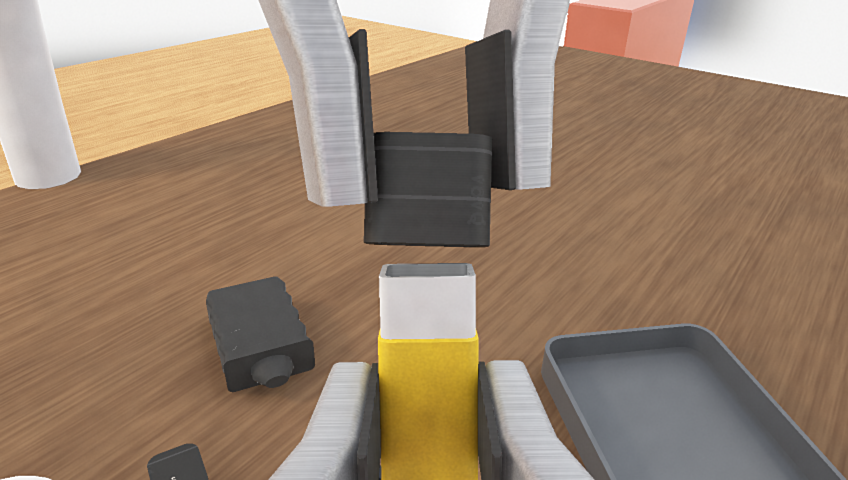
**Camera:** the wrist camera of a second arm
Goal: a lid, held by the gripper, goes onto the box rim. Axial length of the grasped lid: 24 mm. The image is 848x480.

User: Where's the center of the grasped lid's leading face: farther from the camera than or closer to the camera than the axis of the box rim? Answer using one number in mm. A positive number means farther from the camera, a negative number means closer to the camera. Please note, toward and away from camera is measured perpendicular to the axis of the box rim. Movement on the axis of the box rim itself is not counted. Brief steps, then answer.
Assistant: Leading end at (426, 245), box rim at (427, 269)
Gap along the axis ≈ 5.8 mm
Pushed straight on, it lands at (427, 269)
Its miss has a component of 0.0 px farther from the camera
Scale that way ≈ 0.93 px/mm
Offset = 0.0 / 0.93 = 0.0 mm
Answer: 0.0

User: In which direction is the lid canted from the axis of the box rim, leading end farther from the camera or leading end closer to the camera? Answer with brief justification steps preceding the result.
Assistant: If it were straight, the lid would be seen about 80° from end-on
It's seen about 91° from end-on
Its back end leans 91 - 80 = 11° farther from the camera, so its leading end points closer to the camera
Answer: closer

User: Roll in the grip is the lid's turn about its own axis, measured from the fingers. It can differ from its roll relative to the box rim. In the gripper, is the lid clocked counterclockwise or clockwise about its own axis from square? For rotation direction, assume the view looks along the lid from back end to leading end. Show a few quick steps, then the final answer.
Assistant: Across its leading end, its midline runs from (366, 243) to (487, 247)
Square in the fingers, that would run from (367, 243) to (482, 247)
So it's rolled about 20° clockwise
Answer: clockwise

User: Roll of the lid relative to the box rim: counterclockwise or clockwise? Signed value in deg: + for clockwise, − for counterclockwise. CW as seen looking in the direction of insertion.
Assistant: 1

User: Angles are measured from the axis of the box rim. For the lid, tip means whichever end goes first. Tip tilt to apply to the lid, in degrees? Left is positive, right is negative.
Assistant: -2°
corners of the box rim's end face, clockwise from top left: (383, 263), (471, 262), (476, 276), (378, 277)
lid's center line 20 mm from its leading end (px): (429, 159)
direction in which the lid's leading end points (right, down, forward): [-0.03, 1.00, -0.03]
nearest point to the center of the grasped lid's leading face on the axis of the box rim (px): (426, 245)
